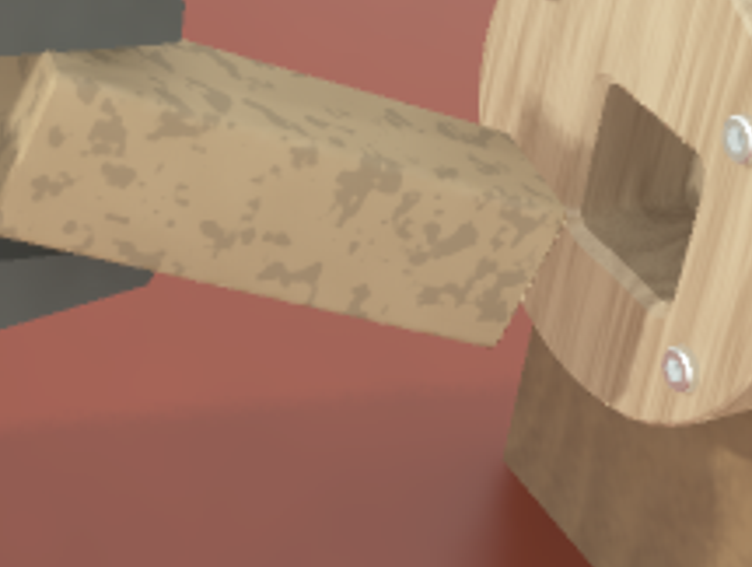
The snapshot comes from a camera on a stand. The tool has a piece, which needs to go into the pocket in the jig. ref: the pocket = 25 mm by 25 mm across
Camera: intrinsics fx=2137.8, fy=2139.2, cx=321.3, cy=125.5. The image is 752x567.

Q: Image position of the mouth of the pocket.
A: (630, 194)

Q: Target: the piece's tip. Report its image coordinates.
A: (500, 239)

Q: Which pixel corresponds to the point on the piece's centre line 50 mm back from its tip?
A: (196, 160)

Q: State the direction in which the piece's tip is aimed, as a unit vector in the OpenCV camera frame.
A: [0.85, 0.24, 0.46]

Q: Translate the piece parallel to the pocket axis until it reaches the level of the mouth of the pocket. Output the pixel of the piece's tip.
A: (608, 218)

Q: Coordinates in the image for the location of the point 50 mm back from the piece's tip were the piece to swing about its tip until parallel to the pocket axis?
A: (187, 298)

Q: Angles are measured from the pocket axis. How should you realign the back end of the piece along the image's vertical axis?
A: Tilt it down

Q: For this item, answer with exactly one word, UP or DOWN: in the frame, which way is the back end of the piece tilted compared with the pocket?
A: UP

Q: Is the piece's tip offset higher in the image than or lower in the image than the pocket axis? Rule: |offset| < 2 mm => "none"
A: Lower

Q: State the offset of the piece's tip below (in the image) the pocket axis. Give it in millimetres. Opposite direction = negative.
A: 2.9

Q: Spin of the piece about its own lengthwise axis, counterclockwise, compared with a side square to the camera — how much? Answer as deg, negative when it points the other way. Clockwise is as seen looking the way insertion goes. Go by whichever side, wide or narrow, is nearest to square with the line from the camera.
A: -25

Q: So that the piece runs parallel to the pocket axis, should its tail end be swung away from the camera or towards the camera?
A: Away

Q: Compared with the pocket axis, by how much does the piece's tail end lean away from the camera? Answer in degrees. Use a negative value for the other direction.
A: -4

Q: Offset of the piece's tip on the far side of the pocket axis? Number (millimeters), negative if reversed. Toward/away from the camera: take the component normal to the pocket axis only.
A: 6.7

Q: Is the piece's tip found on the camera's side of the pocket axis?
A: No
